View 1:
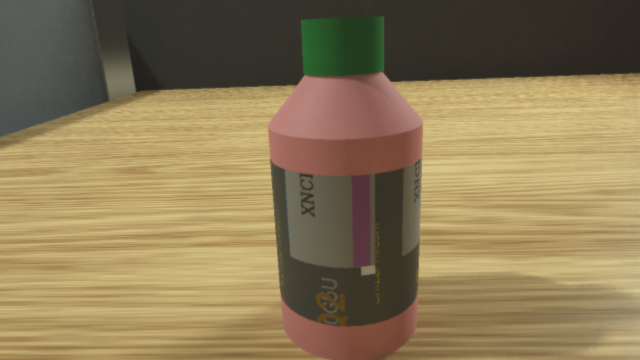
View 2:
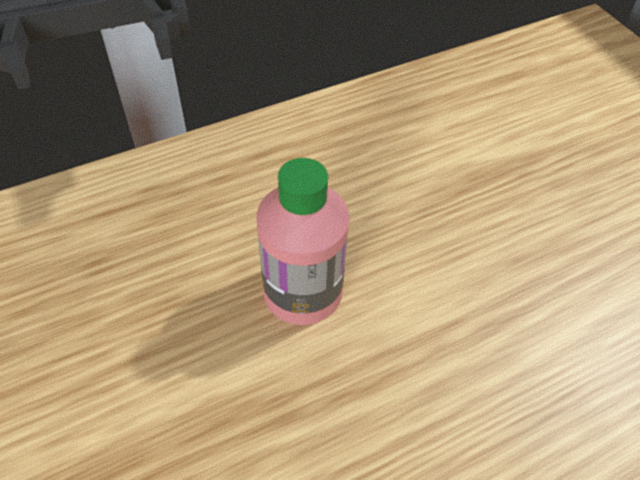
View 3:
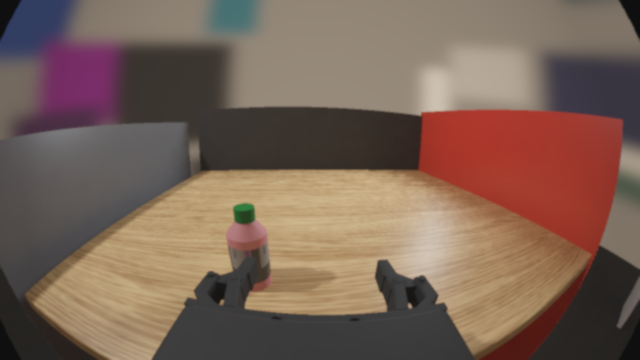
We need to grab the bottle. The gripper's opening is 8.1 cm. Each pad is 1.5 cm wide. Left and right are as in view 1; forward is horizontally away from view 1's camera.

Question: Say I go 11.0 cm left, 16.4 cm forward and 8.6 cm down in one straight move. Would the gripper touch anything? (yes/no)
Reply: yes
